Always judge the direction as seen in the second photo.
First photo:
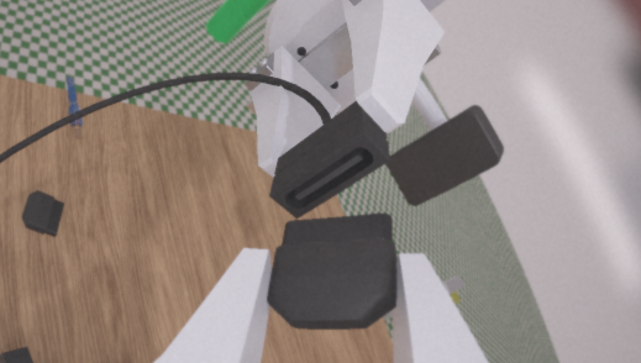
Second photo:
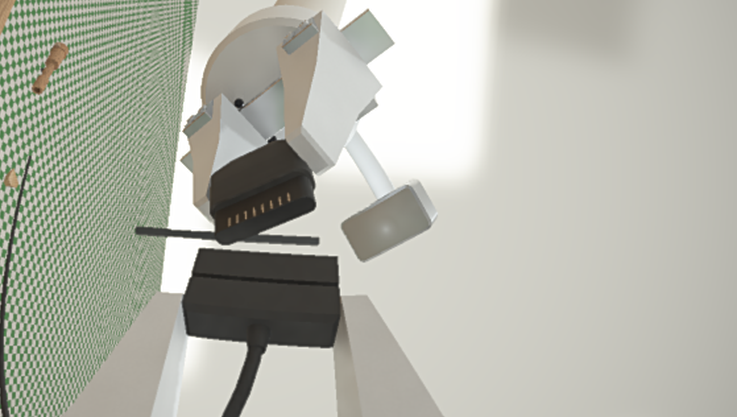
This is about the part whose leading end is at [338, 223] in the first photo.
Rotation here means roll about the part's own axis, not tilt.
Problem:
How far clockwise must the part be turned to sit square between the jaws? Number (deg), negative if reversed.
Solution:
-14.8
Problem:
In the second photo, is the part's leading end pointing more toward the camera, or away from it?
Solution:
Toward
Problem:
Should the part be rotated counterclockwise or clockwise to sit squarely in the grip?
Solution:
Counterclockwise
